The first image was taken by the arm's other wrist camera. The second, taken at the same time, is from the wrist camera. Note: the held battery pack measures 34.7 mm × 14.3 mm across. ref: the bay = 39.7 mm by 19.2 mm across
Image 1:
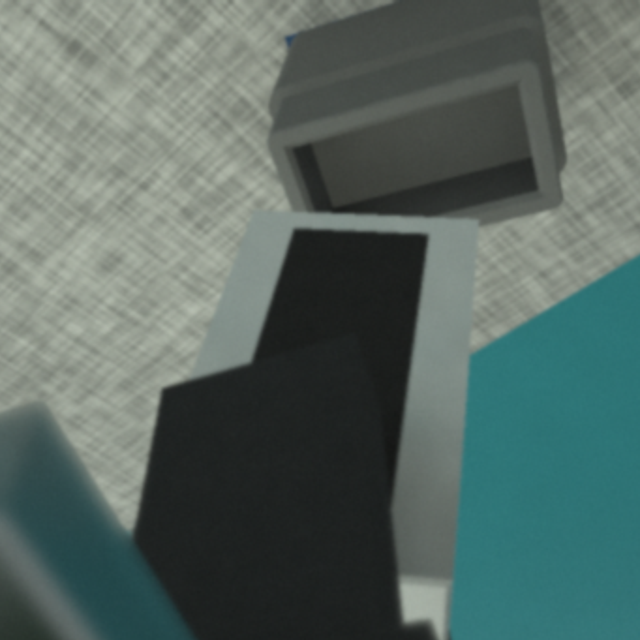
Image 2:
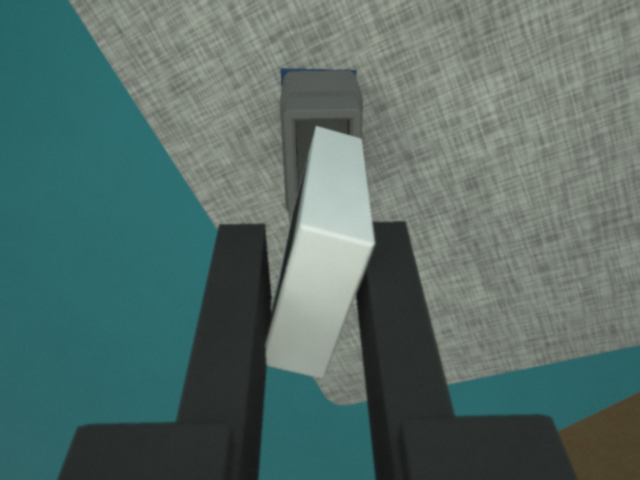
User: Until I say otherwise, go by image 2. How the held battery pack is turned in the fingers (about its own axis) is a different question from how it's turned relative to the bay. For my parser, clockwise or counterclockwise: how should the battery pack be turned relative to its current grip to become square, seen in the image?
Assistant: counterclockwise

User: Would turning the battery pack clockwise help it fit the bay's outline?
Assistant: No.

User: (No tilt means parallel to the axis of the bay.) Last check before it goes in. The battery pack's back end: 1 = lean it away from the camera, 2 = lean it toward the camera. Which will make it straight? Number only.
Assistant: 1

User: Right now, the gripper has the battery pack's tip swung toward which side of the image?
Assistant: Right

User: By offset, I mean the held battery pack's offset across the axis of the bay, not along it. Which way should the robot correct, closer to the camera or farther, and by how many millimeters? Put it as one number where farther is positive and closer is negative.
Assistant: +7.5 mm

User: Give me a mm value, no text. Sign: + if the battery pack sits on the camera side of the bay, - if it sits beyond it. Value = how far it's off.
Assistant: 7.5
